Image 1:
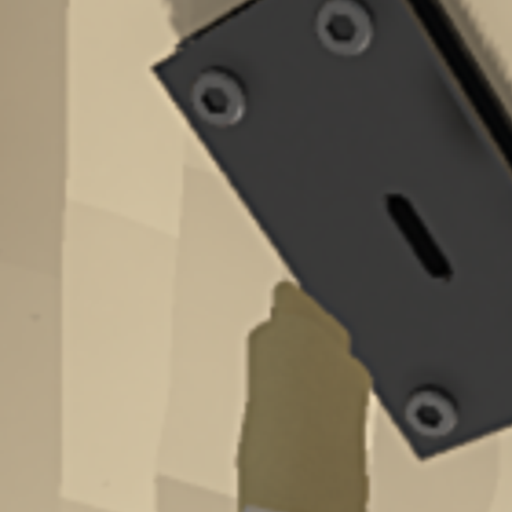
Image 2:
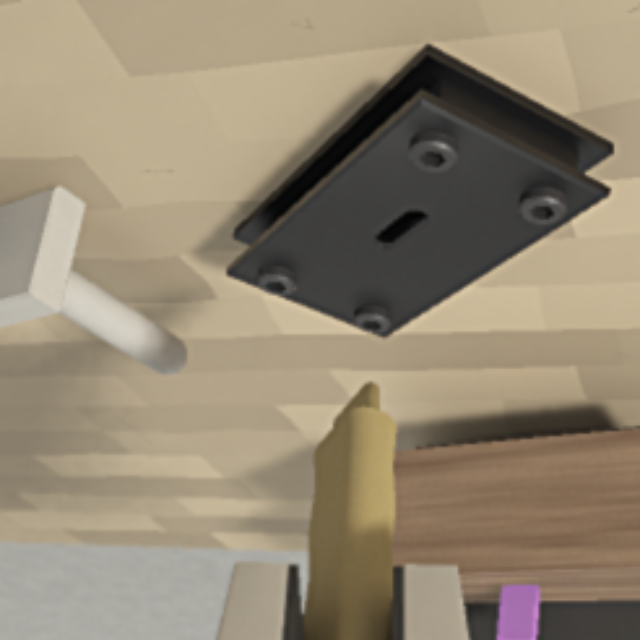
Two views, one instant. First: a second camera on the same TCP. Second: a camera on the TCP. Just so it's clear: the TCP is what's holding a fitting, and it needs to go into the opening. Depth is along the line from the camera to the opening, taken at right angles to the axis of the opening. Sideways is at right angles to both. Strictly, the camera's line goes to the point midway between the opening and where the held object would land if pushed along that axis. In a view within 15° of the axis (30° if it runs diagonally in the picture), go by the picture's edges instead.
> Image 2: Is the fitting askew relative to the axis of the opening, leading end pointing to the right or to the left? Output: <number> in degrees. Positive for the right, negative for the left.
-4
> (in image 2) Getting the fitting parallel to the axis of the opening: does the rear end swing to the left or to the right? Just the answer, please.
left
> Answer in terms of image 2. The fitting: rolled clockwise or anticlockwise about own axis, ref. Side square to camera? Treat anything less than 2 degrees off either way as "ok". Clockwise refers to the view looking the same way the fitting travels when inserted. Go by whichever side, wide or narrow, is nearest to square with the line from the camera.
clockwise
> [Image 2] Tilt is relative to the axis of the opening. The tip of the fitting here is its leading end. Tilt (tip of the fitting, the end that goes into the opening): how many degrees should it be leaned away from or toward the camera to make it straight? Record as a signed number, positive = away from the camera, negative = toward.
-22°
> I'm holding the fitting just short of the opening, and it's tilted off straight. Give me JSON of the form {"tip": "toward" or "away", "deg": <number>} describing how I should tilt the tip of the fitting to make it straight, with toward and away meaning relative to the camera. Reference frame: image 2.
{"tip": "toward", "deg": 22}
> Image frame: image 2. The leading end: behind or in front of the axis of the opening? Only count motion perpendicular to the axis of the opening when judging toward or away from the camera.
behind
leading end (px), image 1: (311, 311)
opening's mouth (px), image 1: (415, 240)
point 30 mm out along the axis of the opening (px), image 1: (312, 403)
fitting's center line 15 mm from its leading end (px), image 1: (305, 442)
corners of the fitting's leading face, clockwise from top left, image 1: (270, 287), (288, 277), (351, 335), (334, 344)
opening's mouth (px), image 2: (400, 230)
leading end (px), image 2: (356, 404)
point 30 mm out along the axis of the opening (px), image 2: (370, 451)
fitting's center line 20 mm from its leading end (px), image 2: (351, 532)
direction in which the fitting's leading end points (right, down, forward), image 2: [0.01, -0.75, 0.66]
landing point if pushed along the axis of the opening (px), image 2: (379, 245)
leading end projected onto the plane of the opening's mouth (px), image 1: (389, 197)
